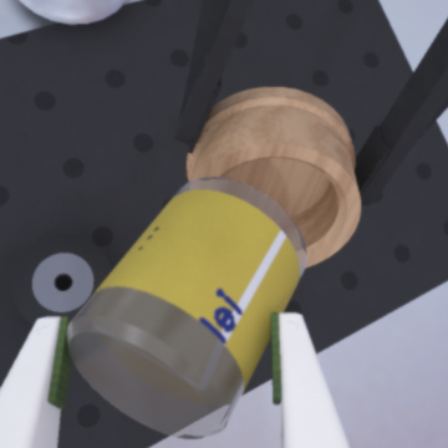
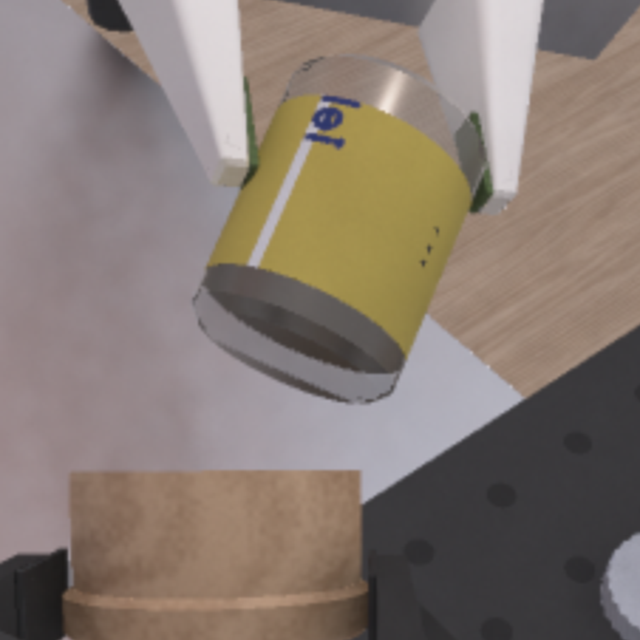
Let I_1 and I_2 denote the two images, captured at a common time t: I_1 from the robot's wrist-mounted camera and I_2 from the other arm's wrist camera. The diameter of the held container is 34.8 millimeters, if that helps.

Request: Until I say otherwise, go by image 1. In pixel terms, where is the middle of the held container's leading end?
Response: (241, 230)
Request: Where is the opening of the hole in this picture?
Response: (273, 215)
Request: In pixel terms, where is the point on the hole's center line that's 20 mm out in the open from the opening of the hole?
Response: (277, 270)
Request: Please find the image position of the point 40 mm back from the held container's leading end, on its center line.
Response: (150, 369)
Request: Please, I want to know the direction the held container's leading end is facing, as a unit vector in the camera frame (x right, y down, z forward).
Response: [0.42, -0.60, 0.68]
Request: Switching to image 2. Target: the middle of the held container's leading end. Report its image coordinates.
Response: (288, 360)
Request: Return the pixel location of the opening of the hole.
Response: (217, 470)
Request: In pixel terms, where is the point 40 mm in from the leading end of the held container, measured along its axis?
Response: (381, 141)
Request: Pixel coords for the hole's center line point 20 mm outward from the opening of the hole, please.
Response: (215, 349)
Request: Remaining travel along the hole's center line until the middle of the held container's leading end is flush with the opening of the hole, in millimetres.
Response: 17.4 mm
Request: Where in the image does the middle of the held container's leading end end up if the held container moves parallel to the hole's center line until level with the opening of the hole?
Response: (289, 470)
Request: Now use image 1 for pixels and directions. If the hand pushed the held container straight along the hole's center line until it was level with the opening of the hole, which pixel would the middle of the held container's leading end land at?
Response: (241, 184)
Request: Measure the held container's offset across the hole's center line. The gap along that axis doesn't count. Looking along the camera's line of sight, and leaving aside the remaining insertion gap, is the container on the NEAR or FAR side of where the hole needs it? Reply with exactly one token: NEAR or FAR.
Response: NEAR
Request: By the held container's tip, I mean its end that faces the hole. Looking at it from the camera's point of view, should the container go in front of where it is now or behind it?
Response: behind
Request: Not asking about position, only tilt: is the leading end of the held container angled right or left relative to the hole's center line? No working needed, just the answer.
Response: Right
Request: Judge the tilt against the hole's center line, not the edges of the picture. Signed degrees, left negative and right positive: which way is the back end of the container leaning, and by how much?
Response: -25°
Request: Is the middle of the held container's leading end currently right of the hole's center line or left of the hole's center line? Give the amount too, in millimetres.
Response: Left, 8.4 mm
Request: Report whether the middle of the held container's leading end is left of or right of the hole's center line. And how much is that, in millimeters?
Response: Left, 8.4 mm
